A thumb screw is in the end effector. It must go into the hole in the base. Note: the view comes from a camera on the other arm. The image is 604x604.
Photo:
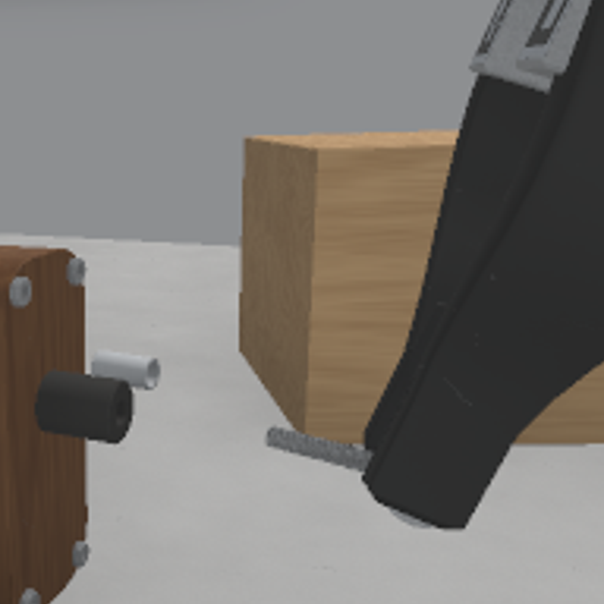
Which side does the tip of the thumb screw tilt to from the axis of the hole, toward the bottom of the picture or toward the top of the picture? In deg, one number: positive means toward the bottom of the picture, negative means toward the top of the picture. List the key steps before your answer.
Tip at [270, 436]
10 mm back along its center line: [322, 449]
If it were straight, that would be at [327, 445]
The difference has a component of 5.4 px toward the bottom of the picture
At about 5.73 px/mm, that's 5.4 / 5.73 = 0.9 mm
Its tail end leans asin(0.9 / 10) = 5° that way, so its tip points toward the top of the picture
Answer: -5
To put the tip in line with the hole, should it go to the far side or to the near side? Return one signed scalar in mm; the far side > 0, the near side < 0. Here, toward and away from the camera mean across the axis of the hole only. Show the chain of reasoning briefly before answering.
Tip at [270, 436], hole at [121, 412]
Gap along the axis ≈ 27.8 mm
Pushed straight in, it lands at [129, 413]
Its miss has a component of 7.4 px to the far side
Scale that way ≈ 1.93 px/mm
Offset = 7.4 / 1.93 = 3.8 mm
Answer: -3.8
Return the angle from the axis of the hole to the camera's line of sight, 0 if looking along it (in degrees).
68°
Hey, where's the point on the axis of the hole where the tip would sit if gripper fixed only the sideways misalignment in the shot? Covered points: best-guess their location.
[265, 434]
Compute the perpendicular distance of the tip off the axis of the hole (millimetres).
3.8 mm
